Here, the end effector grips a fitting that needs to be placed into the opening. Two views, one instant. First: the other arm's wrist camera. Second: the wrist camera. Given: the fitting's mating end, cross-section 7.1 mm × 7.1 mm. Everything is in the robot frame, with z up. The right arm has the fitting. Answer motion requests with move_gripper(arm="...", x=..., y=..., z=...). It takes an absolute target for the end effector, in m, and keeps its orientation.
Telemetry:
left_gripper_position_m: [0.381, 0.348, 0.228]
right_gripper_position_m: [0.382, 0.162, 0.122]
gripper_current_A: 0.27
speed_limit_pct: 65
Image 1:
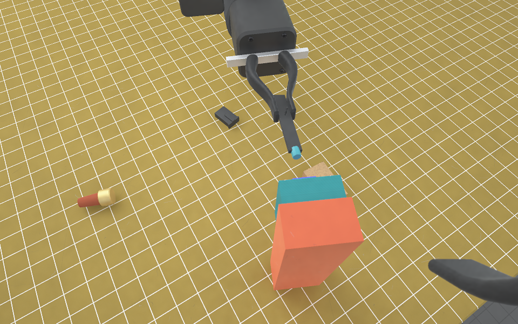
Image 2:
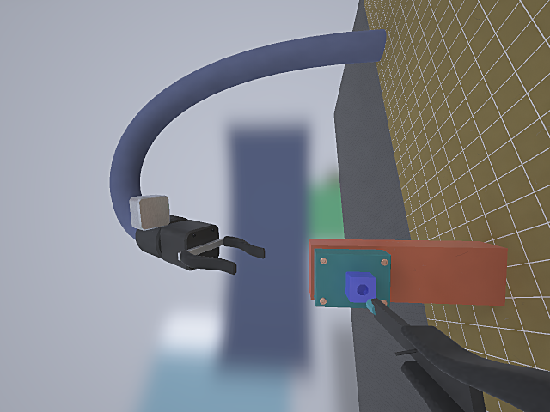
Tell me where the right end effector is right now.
[0.382, 0.162, 0.122]

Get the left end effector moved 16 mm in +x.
move_gripper(arm="left", x=0.397, y=0.348, z=0.228)
